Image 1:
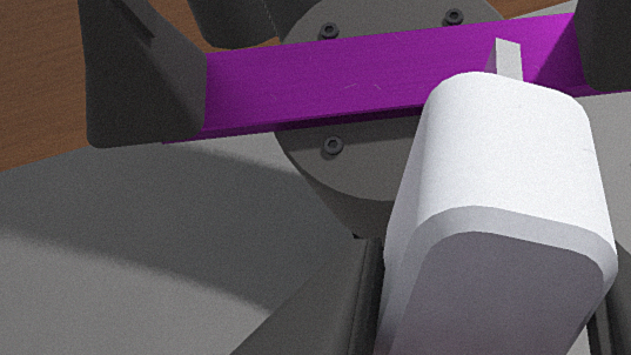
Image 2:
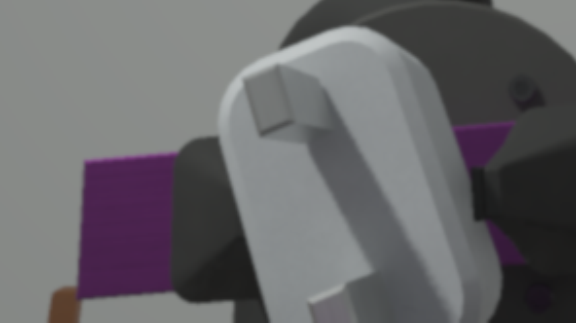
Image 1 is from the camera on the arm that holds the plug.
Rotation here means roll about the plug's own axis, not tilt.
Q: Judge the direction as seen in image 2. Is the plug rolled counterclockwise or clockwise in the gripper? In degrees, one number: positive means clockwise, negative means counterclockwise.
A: -17
